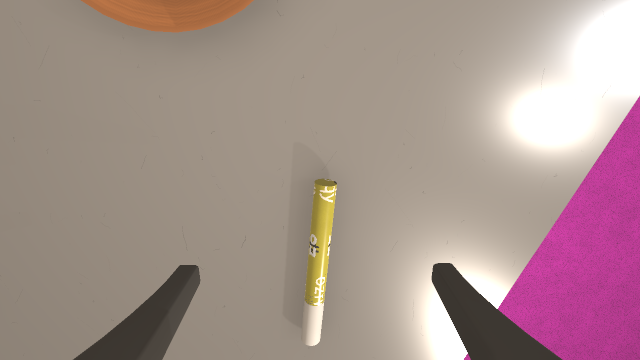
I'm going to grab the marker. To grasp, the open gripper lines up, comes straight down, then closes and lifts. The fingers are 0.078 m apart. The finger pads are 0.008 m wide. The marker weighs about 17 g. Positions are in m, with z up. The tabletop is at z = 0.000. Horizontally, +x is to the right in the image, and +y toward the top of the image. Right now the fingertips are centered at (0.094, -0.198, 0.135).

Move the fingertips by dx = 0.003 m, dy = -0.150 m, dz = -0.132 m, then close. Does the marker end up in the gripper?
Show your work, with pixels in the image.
Open fingertips: (275, 331) and (366, 330)
Their height above the table: 0.003 m
Way in: clear.
The fingers overlap it by 0.013 m from their tips.
Width at the pads: 0.016 m
Once gripped, the pads press on it head-on.
Weight: about 17 g
Center of mass: (317, 267), 0.068 m horizontally from the middle of where it's gripped
The pads can hold that.
Answer: Yes.

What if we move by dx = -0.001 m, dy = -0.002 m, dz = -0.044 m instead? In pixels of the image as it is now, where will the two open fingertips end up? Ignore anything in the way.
(228, 220) and (398, 219)

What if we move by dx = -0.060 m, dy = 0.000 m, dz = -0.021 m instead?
(62, 243) and (263, 242)

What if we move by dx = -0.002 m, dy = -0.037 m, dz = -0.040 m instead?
(232, 289) and (393, 288)

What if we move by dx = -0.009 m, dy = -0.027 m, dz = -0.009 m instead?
(190, 321) and (392, 319)
